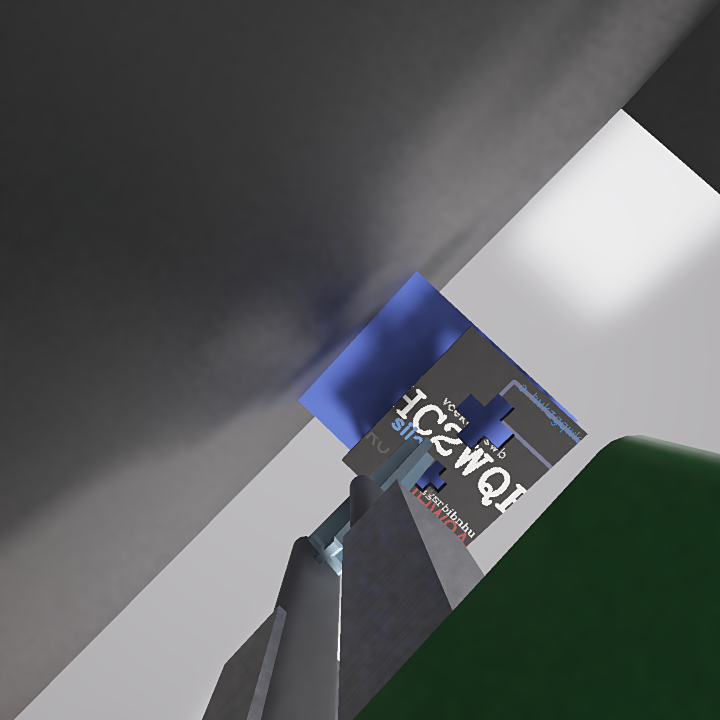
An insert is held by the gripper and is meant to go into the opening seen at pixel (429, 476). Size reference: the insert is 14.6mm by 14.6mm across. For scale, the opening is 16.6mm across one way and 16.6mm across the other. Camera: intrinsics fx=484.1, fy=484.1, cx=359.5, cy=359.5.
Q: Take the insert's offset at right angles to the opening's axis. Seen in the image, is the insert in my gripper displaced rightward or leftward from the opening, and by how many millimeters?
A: Leftward, 5.0 mm
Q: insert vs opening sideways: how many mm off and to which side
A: 5.0 mm, left
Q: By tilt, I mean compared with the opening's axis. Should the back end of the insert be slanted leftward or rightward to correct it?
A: It should be slanted rightward.
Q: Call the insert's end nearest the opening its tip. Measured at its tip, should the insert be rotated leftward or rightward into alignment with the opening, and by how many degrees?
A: Leftward, 18°
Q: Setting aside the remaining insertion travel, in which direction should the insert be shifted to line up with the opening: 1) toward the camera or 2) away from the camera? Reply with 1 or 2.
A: 2
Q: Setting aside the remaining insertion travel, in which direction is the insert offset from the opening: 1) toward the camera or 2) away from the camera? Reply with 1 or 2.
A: 1
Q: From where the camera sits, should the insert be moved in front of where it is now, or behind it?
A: behind
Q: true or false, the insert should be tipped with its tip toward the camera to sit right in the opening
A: false
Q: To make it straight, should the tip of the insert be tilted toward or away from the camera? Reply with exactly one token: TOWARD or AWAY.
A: AWAY
